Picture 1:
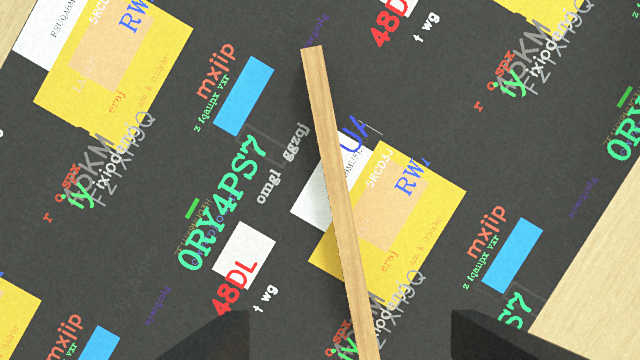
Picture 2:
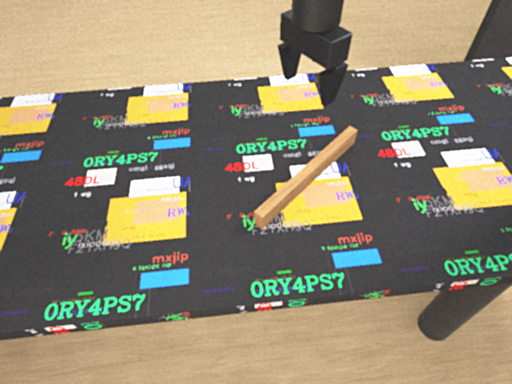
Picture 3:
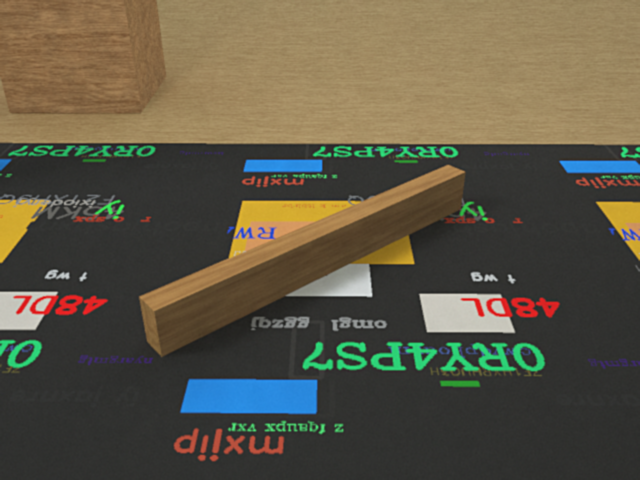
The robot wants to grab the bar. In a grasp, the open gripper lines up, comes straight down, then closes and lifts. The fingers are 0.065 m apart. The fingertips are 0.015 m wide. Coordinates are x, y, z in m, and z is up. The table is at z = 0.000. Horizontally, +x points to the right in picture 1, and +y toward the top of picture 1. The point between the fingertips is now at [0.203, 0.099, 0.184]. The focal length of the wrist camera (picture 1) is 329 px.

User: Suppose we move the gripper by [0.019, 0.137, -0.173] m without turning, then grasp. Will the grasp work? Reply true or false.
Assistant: false

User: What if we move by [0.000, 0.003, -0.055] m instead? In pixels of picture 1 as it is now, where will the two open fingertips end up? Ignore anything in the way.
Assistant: [273, 268] and [406, 268]
